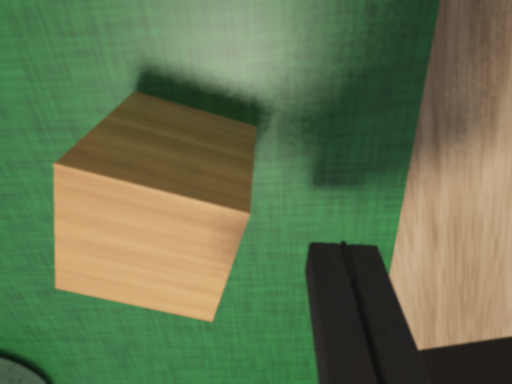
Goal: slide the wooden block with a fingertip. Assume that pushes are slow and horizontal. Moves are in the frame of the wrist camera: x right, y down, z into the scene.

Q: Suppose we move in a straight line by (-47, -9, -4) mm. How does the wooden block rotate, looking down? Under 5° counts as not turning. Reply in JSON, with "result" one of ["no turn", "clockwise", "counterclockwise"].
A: {"result": "no turn"}

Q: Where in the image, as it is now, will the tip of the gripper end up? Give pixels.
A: (211, 233)
